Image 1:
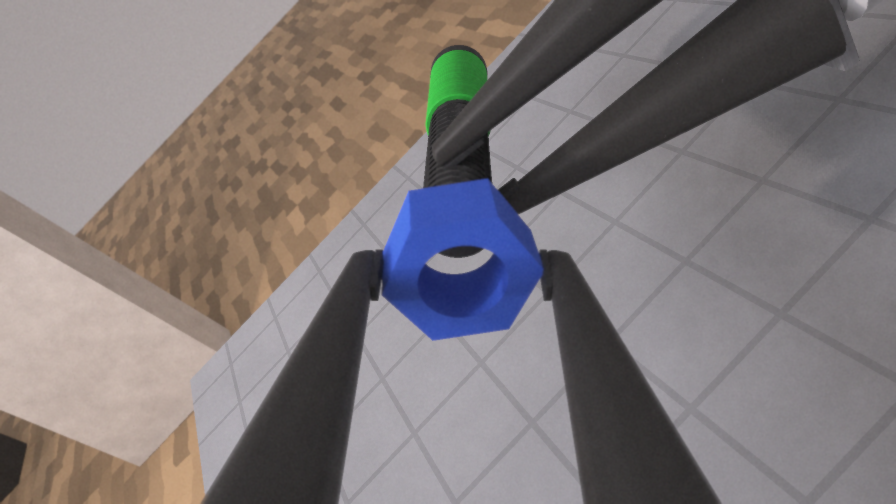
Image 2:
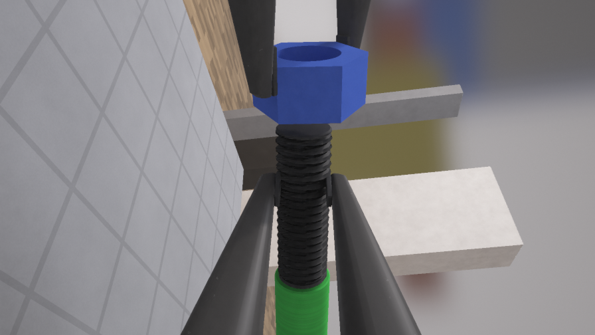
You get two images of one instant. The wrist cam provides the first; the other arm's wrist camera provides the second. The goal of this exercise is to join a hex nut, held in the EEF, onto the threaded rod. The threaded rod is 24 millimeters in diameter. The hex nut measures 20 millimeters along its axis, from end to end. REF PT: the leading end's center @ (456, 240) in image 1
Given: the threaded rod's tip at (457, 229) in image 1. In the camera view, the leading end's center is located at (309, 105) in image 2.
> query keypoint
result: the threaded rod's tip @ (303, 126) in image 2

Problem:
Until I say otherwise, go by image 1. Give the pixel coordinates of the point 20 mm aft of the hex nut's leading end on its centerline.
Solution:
(463, 282)

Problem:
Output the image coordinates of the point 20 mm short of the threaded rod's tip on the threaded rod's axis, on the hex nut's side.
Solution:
(457, 269)

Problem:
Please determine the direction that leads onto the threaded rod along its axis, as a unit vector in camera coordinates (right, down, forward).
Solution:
[0.01, -0.61, 0.79]

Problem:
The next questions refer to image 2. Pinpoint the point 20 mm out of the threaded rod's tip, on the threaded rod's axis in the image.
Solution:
(304, 77)

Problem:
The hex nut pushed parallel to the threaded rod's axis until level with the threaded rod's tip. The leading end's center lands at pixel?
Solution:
(308, 127)

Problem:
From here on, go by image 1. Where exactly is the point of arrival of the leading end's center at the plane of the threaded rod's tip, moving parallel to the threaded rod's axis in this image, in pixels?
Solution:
(456, 223)

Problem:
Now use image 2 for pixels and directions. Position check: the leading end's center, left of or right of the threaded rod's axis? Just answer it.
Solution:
Right

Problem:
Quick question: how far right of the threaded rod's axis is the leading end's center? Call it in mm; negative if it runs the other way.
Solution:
+2.0

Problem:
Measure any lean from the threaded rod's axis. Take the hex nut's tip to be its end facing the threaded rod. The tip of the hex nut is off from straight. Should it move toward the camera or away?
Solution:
toward

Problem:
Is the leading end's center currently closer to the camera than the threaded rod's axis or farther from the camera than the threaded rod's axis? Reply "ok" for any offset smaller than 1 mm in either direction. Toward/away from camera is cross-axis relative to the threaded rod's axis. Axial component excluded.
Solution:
Closer

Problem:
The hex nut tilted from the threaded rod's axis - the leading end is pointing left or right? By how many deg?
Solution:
Right, 1.7°

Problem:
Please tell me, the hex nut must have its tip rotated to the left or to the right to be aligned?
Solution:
To the left.

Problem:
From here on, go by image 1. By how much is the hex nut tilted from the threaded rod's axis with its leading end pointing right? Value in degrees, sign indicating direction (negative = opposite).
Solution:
-5.2
